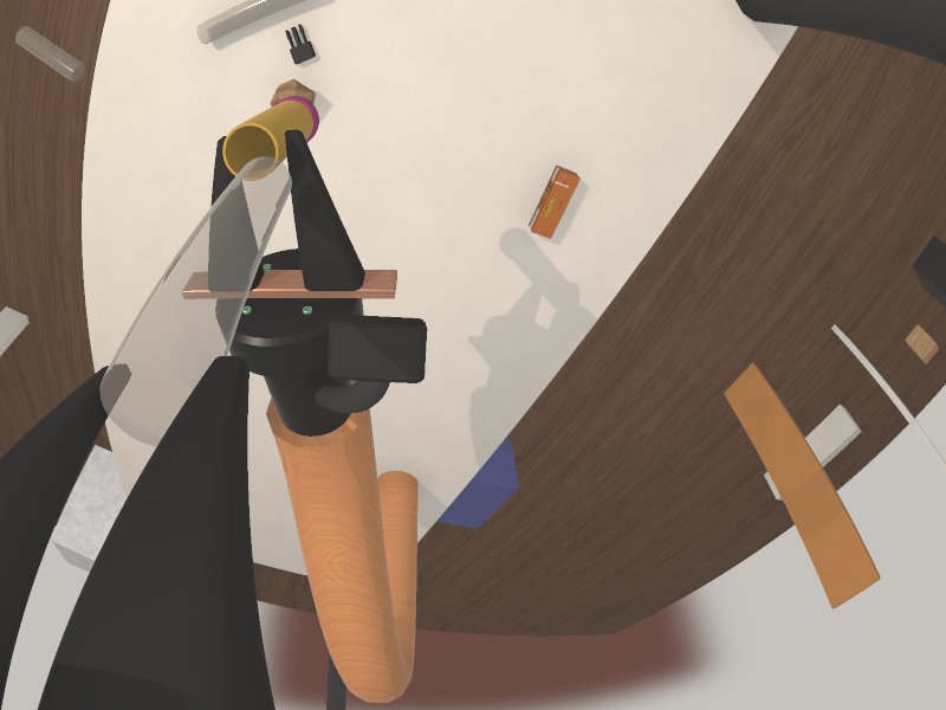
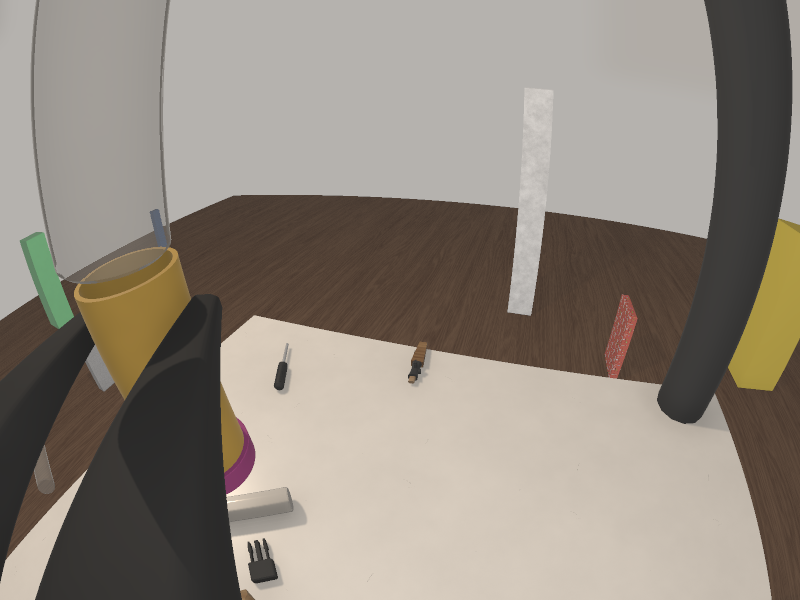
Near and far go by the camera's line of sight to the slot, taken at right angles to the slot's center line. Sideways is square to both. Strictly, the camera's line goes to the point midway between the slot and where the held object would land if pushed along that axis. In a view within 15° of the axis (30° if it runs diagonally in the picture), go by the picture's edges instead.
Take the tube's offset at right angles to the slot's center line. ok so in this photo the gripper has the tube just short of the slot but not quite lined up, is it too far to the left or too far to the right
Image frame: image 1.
too far to the right
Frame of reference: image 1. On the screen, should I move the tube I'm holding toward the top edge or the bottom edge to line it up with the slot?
top
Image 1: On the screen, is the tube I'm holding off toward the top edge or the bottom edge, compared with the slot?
bottom
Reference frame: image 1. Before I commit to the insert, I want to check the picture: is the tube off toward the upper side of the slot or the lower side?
It's off toward the lower side in the picture.
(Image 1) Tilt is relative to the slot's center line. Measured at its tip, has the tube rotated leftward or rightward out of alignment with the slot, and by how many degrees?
Leftward, 8°
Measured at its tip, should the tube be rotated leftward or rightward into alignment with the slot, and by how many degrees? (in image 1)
Rightward, 8°
